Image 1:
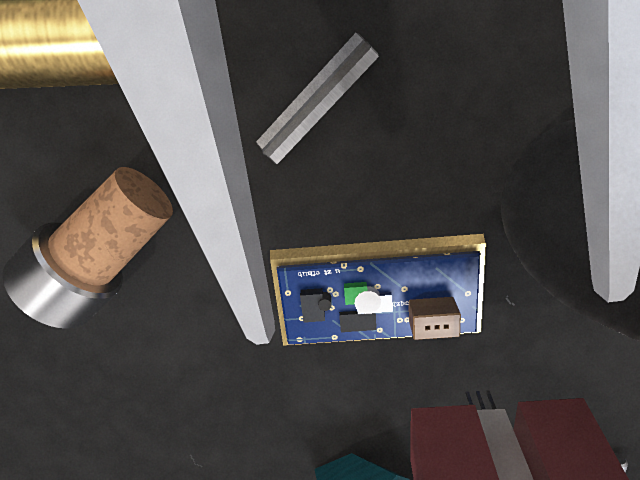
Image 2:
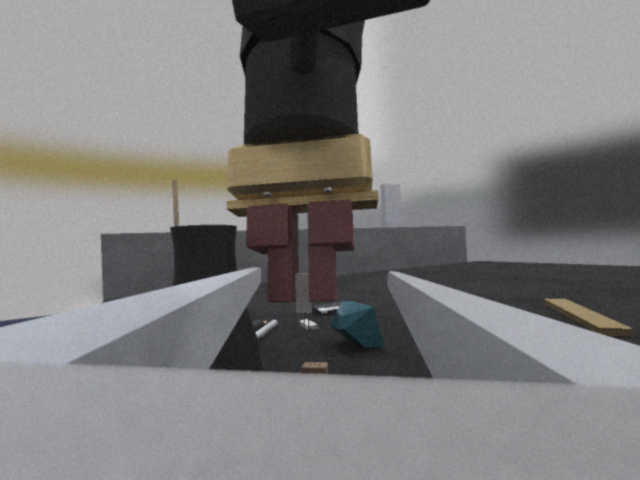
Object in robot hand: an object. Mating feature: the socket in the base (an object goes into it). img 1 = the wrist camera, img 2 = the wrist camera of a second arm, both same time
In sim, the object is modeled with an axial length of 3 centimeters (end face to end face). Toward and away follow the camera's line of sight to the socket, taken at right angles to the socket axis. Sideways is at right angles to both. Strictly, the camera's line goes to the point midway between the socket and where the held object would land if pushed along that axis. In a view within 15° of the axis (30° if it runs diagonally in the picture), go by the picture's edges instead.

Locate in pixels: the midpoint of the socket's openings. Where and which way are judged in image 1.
(437, 327)

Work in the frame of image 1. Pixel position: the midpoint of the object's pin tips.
(477, 392)

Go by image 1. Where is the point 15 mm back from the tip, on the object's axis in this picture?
(493, 437)

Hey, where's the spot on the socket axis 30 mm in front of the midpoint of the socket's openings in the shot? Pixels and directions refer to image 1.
(463, 405)

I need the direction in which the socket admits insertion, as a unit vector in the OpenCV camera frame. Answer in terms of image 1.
[0.01, -0.43, 0.90]

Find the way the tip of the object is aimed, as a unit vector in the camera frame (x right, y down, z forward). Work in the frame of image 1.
[0.05, -0.41, 0.91]

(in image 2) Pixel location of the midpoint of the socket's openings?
(314, 364)

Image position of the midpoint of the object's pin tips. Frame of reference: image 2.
(304, 326)

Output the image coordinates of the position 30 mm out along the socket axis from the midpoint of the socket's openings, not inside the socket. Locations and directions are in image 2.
(312, 307)

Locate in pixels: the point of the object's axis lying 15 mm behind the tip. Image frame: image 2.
(303, 299)

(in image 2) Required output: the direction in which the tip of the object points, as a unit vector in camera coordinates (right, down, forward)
[0.01, 1.00, -0.05]

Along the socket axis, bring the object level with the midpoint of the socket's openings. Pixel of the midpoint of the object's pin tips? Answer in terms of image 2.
(305, 360)

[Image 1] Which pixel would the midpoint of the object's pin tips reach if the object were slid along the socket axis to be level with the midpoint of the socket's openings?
(459, 346)

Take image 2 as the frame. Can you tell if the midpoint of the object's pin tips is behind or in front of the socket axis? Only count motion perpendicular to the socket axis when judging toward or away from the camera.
Behind

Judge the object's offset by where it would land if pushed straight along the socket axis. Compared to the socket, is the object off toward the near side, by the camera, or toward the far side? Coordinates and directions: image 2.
Toward the far side, 8.1 mm.

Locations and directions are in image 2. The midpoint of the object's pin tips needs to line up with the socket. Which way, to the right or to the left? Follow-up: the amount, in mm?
5.2 mm right

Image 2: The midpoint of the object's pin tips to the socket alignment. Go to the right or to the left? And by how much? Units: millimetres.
5.2 mm right

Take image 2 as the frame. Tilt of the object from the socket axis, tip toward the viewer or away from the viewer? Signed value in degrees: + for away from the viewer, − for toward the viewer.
2.2

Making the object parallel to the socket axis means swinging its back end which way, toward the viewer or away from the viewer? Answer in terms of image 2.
Away

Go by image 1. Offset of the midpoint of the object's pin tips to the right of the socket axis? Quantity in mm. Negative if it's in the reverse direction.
4.2

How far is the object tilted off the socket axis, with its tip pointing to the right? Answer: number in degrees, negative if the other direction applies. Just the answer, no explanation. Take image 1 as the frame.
1.1

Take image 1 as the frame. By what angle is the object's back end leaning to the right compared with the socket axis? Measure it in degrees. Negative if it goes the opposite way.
-1.1
